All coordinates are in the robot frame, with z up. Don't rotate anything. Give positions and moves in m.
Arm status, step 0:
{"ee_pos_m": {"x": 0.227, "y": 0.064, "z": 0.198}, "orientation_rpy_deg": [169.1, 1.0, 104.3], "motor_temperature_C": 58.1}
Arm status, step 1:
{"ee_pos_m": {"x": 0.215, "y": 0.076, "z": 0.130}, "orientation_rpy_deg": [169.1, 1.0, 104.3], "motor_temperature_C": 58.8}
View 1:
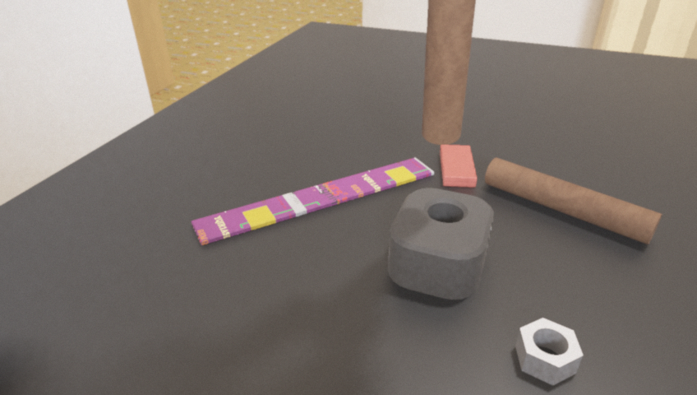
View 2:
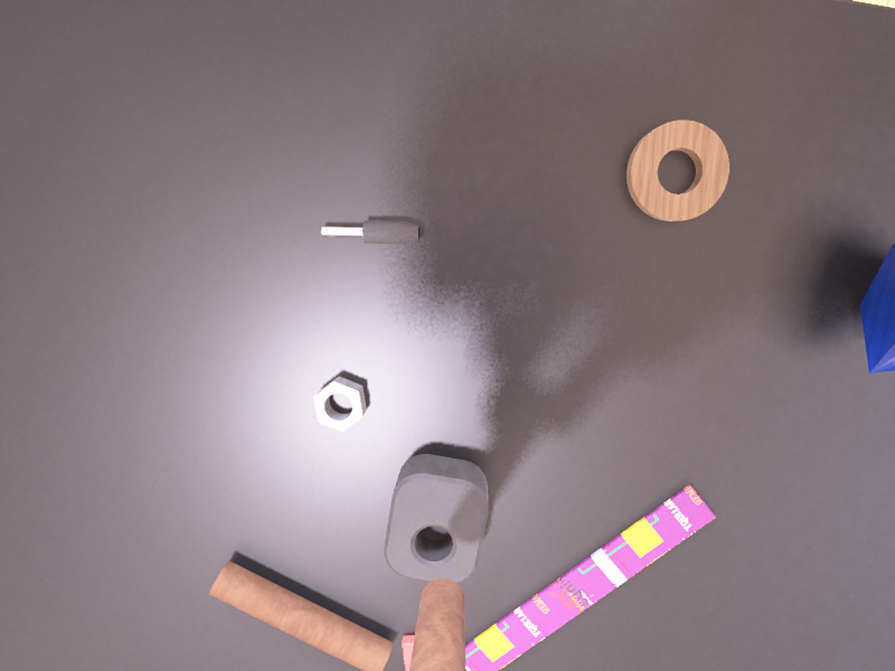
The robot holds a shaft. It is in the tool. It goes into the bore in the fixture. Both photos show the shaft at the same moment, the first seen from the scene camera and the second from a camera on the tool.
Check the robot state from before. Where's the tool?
{"x": 0.215, "y": 0.076, "z": 0.130}
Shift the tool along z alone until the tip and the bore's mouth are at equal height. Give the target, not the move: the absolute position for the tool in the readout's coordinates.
{"x": 0.215, "y": 0.076, "z": 0.092}
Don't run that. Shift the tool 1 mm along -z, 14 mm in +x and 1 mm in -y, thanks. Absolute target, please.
{"x": 0.229, "y": 0.075, "z": 0.129}
